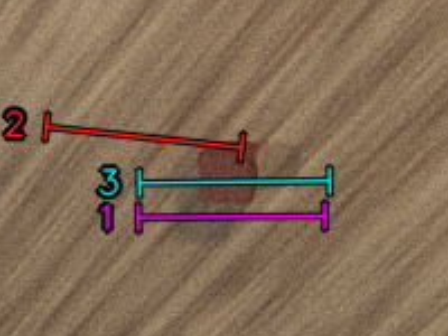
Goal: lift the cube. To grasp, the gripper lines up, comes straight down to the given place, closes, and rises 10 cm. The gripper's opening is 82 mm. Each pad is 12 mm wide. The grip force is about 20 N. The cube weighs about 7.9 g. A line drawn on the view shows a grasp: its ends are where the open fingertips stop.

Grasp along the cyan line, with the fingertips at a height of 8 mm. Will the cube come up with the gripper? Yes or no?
Yes
